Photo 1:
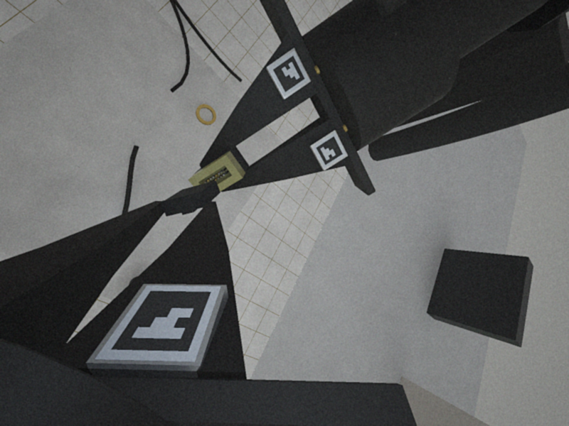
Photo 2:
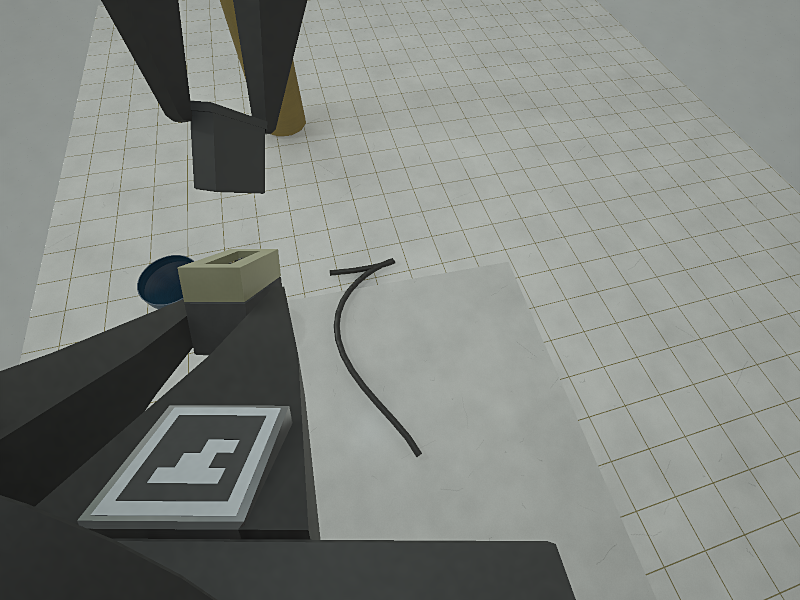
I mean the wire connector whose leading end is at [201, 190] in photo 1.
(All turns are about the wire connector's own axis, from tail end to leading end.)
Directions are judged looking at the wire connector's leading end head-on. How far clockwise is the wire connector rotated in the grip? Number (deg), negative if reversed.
+15

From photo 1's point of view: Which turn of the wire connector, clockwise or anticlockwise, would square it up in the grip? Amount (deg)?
15° clockwise

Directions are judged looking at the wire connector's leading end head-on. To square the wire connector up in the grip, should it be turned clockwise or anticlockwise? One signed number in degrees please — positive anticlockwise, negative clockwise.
+15

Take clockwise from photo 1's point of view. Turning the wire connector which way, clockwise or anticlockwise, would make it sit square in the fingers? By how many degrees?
15° clockwise
